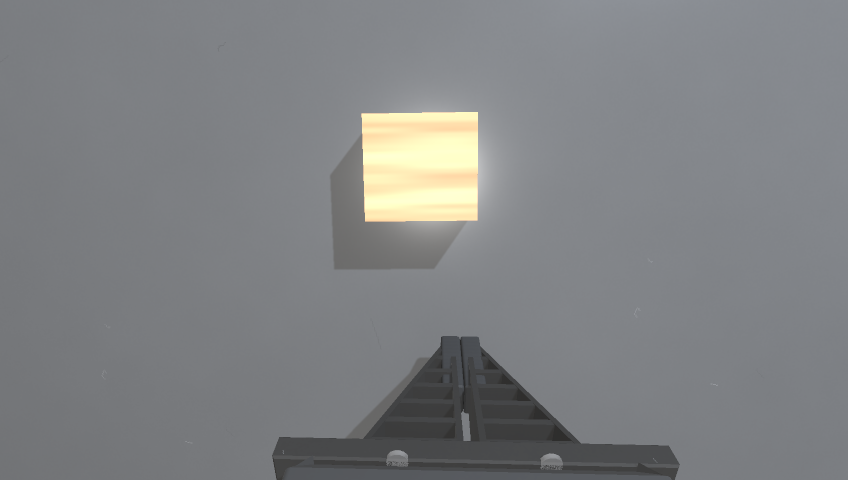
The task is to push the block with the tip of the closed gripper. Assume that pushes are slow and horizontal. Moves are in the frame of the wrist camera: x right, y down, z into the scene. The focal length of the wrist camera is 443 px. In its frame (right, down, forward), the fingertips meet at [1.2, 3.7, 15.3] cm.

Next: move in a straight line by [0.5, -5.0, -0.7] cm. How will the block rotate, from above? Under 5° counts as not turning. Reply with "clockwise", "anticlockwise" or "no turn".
anticlockwise

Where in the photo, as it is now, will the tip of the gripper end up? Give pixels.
[476, 202]

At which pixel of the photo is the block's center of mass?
[421, 168]

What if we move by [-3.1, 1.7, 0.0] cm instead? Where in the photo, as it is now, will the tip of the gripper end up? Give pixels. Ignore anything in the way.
[369, 398]
